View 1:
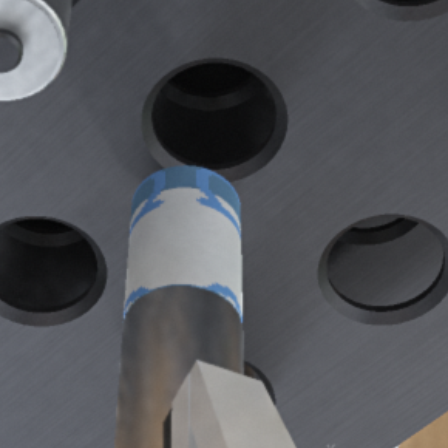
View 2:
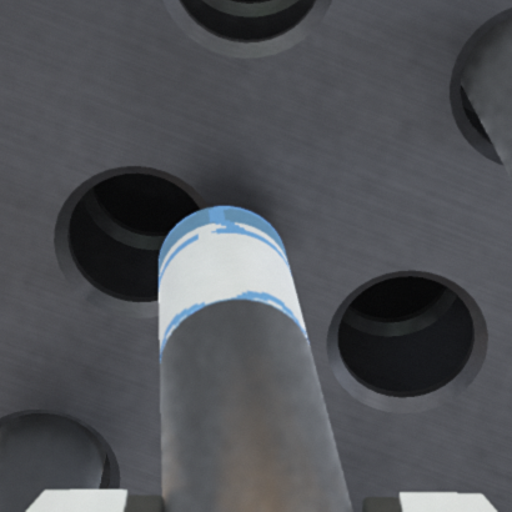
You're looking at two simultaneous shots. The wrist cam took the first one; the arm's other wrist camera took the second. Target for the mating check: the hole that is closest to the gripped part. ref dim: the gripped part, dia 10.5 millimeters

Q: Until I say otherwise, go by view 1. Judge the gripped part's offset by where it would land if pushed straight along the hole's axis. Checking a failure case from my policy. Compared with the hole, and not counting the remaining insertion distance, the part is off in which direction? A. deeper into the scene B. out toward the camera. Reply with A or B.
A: A

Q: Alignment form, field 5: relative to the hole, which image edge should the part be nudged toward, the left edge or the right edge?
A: Right edge

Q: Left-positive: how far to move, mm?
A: -3.1 mm

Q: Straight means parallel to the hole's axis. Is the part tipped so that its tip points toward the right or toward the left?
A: Its tip points toward the right.

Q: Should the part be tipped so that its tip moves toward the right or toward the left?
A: Its tip should move toward the left.

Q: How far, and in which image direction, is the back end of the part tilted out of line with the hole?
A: 2° to the left

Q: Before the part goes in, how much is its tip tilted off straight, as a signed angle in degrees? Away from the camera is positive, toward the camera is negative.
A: -5°

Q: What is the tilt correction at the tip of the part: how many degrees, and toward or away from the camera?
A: 5° away from the camera
